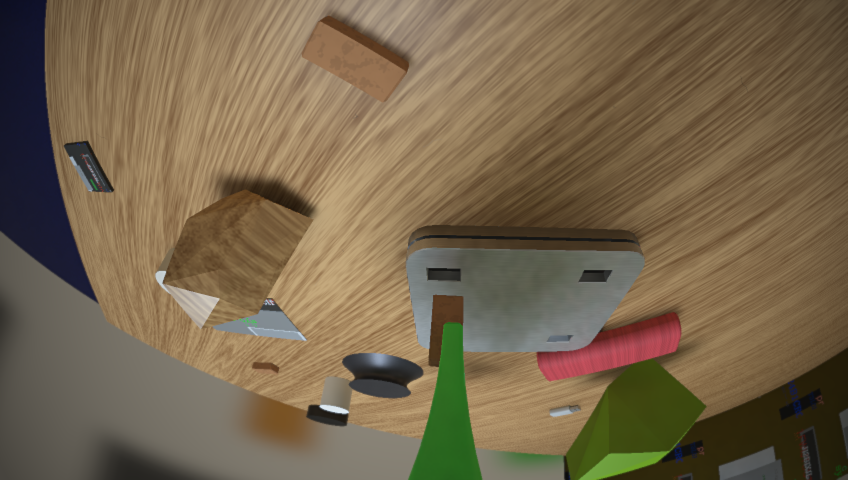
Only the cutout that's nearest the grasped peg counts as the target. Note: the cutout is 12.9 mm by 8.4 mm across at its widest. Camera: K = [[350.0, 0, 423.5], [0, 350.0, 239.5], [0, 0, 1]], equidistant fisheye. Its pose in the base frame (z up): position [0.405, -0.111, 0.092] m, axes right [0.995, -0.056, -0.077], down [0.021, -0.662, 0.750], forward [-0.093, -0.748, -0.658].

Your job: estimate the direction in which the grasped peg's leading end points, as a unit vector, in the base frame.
[0.00, 0.00, -1.00]
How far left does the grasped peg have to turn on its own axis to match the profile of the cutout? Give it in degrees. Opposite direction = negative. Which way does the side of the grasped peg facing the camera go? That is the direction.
2
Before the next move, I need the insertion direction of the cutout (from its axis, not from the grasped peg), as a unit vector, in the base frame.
[0.00, 0.00, -1.00]
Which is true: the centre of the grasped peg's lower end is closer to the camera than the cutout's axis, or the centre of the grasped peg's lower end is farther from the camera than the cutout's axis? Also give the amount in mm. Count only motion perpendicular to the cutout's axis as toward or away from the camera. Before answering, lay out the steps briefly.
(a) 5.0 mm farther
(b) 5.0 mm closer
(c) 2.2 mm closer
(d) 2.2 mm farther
Leading end at (448, 299), cutout at (443, 275)
Gap along the axis ≈ 9.6 mm
Pushed straight in, it lands at (449, 278)
Its miss has a component of 3.2 px farther from the camera
Scale that way ≈ 1.46 px/mm
Offset = 3.2 / 1.46 = 2.2 mm
So: d
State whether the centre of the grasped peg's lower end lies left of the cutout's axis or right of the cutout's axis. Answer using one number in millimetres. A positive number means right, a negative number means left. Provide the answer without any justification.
2.1
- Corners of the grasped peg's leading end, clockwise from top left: (435, 294), (461, 295), (460, 303), (435, 302)
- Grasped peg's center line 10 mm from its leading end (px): (447, 322)
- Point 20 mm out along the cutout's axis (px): (441, 320)
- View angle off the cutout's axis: 54°
